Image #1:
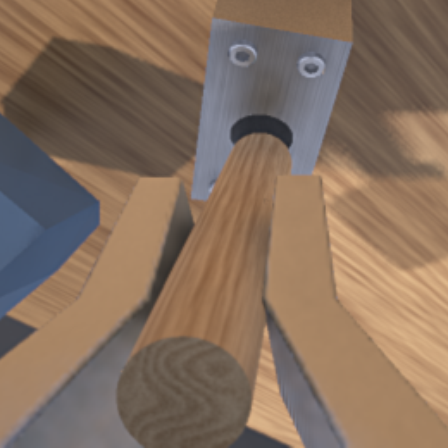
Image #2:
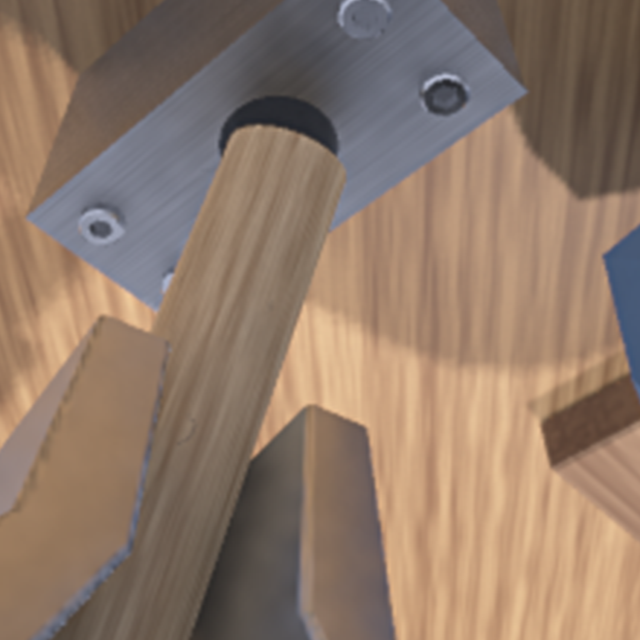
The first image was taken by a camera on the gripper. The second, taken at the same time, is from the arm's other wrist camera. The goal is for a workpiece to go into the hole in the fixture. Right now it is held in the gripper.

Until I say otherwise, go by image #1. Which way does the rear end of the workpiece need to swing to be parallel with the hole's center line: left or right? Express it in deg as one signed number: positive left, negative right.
-4
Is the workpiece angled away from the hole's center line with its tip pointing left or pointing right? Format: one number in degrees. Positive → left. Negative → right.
-4
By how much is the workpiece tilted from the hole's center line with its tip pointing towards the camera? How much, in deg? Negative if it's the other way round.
-30
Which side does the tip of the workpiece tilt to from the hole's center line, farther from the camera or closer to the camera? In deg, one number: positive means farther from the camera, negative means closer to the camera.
30
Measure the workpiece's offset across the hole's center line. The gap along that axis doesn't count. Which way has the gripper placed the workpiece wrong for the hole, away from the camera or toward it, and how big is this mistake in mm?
Away from the camera, 1.8 mm.
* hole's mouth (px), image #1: [261, 136]
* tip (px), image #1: [260, 163]
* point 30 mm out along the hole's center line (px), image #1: [239, 296]
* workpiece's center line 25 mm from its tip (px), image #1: [239, 227]
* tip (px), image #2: [287, 161]
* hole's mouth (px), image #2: [278, 146]
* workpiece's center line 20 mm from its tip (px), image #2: [209, 367]
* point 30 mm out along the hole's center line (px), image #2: [266, 390]
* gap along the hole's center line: 4.7 mm
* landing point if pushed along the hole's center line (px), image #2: [288, 132]
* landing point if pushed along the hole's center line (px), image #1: [262, 143]
